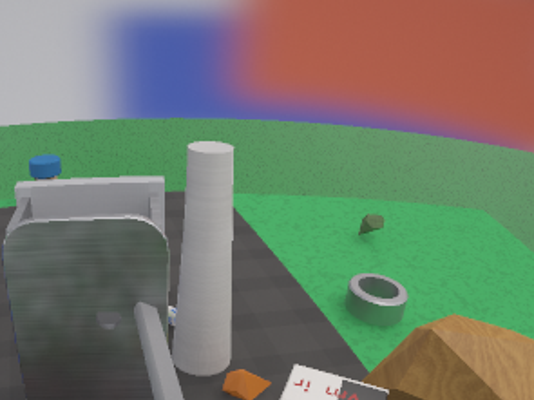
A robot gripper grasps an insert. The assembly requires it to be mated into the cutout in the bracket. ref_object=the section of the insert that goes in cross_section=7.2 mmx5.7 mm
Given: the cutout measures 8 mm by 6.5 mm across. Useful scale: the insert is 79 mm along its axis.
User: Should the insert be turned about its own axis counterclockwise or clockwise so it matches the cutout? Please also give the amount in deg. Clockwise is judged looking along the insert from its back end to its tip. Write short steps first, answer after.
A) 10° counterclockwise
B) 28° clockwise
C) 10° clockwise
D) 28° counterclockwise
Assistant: Across its tip, its midline runs from (135, 305) to (153, 312)
Matched to the cutout, that would run from (134, 310) to (154, 308)
So it's rolled about 28° clockwise
Final answer: D
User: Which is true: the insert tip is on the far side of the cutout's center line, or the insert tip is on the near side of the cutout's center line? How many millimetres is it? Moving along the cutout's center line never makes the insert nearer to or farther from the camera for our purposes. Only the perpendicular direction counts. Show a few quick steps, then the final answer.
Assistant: Tip at (144, 309), cutout at (108, 318)
Gap along the axis ≈ 0.5 mm
Pushed straight in, it lands at (144, 308)
Its miss has a component of 10.8 px to the near side
Scale that way ≈ 2.66 px/mm
Offset = 10.8 / 2.66 = 4.1 mm
Final answer: 4.1 mm to the near side
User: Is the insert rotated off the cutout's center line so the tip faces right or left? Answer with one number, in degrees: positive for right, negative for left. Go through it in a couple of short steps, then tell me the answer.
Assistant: Tip at (144, 309)
30 mm back along its center line: (160, 365)
If it were straight, that would be at (146, 367)
The difference has a component of 13.0 px right
At about 3.68 px/mm, that's 13.0 / 3.68 = 3.5 mm
Its back end leans asin(3.5 / 30) = 7° that way, so its tip points left
Final answer: -7
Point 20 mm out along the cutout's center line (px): (106, 355)
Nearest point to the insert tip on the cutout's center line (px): (108, 319)
